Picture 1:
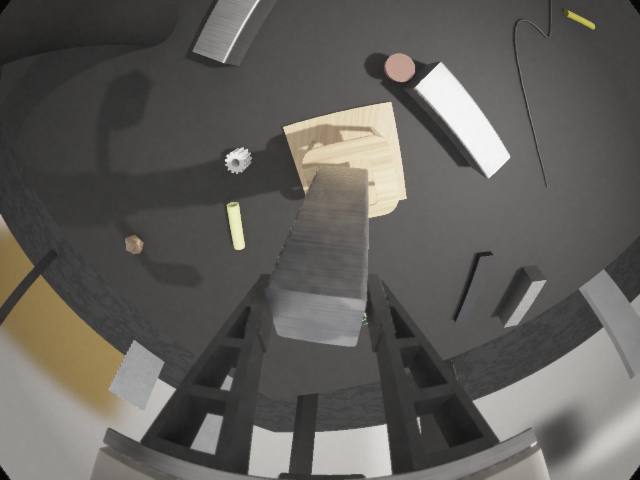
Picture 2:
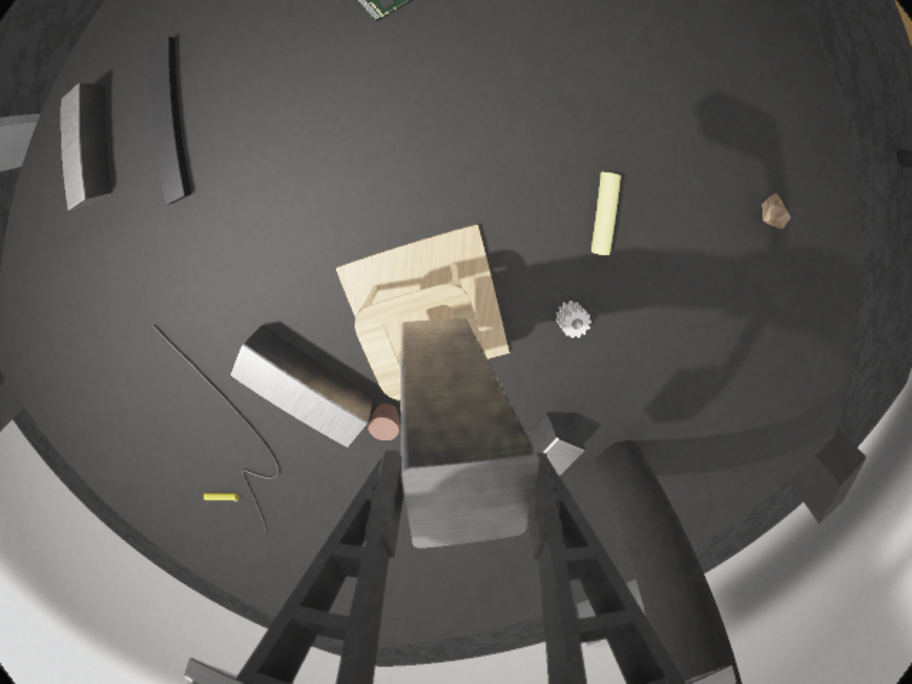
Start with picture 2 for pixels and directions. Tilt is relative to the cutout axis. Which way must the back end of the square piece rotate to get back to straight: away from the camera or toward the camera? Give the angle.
Away from the camera, 5°
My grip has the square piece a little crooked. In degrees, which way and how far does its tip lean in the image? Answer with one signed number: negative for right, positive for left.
5°
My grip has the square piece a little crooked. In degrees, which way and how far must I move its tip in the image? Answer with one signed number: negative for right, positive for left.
-5°
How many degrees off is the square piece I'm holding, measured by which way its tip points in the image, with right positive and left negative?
-5°
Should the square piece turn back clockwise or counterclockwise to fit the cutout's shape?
counterclockwise
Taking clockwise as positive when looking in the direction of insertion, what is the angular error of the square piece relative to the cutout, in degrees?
15°
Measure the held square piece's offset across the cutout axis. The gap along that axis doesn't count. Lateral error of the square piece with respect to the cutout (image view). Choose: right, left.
Right
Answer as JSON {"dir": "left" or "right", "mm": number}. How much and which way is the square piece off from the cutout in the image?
{"dir": "right", "mm": 5.5}
